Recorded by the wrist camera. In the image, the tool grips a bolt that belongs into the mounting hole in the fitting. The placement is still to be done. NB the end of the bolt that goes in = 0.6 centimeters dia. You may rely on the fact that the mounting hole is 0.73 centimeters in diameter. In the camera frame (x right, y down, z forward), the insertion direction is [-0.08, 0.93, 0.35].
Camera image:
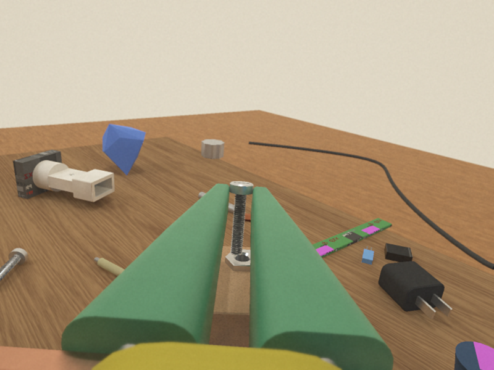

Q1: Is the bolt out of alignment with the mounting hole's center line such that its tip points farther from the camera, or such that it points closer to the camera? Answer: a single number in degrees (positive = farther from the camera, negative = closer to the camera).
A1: -12

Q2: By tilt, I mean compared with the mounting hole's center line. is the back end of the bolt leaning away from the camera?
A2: yes

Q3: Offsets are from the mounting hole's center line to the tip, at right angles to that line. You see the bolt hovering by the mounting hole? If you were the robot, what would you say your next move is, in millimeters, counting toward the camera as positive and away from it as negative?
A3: -3.6 mm

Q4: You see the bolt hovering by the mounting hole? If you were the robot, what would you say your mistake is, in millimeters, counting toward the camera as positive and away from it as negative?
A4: +3.6 mm

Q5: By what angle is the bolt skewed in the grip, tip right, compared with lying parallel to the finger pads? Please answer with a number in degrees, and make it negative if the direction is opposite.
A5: 0

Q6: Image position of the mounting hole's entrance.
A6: (242, 256)

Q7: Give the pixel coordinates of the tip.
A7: (236, 253)

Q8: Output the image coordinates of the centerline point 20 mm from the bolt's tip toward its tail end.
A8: (239, 214)

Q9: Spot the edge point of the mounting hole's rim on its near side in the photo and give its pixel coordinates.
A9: (242, 260)

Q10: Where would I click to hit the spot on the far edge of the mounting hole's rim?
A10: (242, 253)

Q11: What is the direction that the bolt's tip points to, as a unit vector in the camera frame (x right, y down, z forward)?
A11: [-0.08, 0.98, 0.16]

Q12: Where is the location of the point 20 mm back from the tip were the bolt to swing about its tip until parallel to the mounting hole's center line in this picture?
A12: (239, 217)
